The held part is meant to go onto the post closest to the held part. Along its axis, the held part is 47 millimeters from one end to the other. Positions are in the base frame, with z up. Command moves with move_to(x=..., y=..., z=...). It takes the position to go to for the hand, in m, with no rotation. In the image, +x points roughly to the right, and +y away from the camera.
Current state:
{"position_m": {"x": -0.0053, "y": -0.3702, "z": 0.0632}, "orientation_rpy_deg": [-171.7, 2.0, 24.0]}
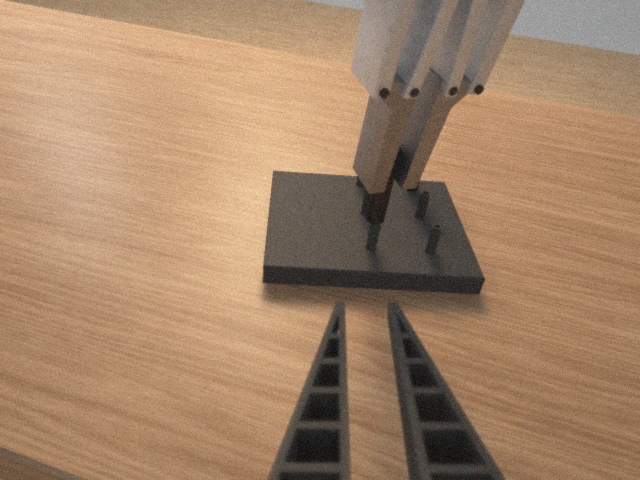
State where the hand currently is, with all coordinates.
{"x": -0.0053, "y": -0.3702, "z": 0.0632}
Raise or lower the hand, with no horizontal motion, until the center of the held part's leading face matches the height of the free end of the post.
move_to(x=-0.0053, y=-0.3702, z=0.0604)
